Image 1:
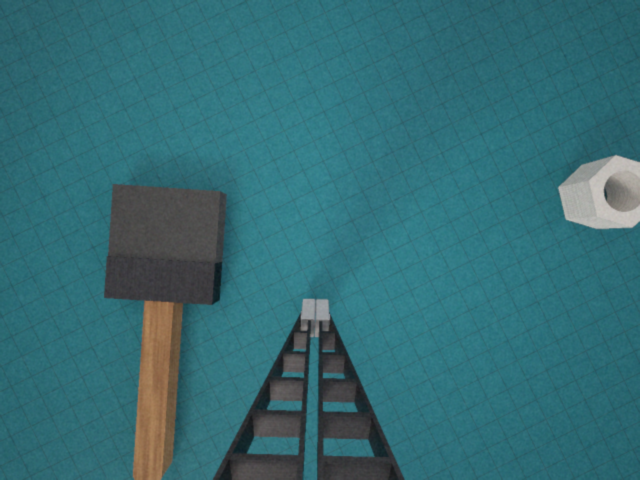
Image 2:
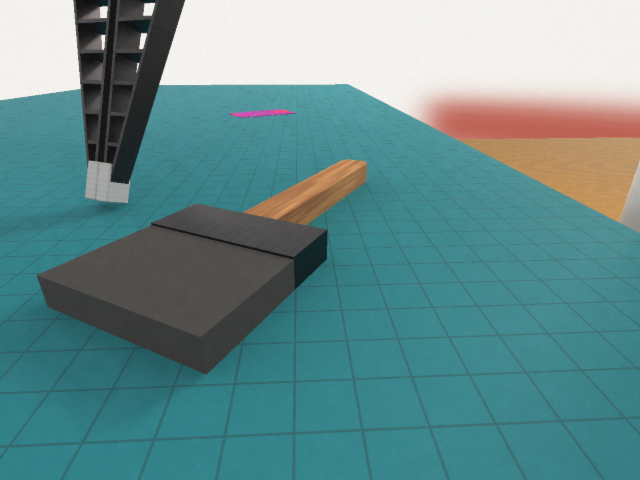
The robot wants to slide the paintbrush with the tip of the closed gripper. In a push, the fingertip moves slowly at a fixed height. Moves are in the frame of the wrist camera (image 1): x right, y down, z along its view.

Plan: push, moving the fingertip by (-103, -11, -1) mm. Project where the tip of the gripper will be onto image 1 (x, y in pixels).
(157, 291)

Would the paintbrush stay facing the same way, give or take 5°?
Yes
